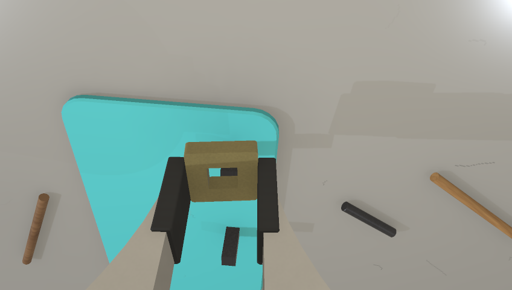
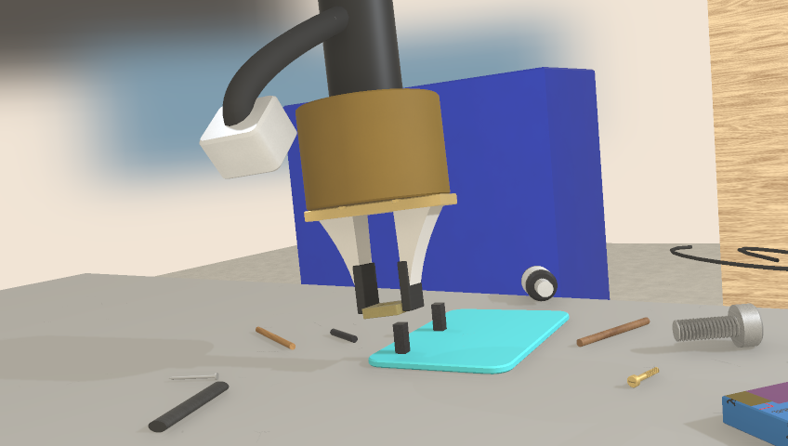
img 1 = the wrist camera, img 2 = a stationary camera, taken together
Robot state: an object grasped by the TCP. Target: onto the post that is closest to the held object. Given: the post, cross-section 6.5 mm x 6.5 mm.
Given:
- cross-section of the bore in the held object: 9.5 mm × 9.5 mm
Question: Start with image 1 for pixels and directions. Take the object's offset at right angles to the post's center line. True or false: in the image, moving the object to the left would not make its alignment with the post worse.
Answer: False
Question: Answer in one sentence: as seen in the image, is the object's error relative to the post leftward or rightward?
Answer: Its error is leftward.
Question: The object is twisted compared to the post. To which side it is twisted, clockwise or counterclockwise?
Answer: Counterclockwise
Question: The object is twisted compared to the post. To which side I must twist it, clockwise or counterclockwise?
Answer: Clockwise
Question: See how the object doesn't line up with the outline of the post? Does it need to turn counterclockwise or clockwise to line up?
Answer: clockwise
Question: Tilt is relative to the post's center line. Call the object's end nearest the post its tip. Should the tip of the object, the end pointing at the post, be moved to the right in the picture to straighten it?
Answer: Yes
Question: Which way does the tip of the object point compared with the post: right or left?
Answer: Left
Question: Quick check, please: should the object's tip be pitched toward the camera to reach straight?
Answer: No
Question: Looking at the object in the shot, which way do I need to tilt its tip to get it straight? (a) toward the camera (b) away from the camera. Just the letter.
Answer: b
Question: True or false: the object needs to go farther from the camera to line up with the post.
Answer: True
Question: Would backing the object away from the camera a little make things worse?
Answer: No
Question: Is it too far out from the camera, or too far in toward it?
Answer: Too far in toward the camera, 13 mm.
